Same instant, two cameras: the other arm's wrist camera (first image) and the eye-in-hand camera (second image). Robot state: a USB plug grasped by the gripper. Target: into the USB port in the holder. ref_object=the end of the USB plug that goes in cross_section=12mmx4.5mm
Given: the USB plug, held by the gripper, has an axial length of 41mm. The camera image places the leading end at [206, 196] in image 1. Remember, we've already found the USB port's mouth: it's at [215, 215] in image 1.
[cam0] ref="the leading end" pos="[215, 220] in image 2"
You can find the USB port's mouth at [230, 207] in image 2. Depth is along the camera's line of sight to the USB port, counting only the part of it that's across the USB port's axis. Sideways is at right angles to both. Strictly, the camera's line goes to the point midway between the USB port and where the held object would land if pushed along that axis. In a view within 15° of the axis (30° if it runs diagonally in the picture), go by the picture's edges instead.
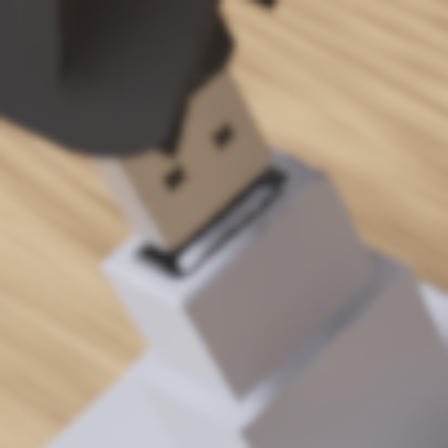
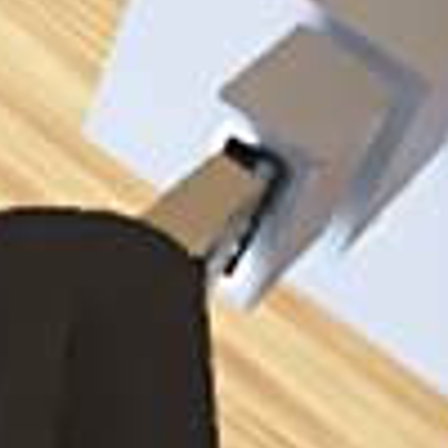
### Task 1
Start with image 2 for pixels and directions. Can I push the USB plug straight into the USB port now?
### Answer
Yes. It's lined up and straight, so guide it straight in.
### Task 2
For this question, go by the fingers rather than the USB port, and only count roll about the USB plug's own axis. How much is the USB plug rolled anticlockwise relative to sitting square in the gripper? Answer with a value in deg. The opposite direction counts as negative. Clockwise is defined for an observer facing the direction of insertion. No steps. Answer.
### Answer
-19
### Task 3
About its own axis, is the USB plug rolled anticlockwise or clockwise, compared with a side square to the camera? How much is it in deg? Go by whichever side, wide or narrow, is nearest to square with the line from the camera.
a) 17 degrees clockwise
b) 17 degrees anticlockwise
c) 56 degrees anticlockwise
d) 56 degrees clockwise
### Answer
b
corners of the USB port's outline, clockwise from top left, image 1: [135, 254], [249, 154], [293, 176], [180, 278]
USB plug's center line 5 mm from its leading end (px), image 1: [183, 153]
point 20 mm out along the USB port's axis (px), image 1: [118, 35]
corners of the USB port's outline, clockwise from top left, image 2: [229, 127], [287, 168], [231, 283], [177, 244]
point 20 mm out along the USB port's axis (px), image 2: [75, 351]
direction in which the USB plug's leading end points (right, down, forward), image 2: [0.52, -0.46, 0.73]
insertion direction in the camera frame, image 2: [0.51, -0.46, 0.73]
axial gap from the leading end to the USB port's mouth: 2.2 mm
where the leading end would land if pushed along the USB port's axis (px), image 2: [230, 207]
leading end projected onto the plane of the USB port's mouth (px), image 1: [216, 214]
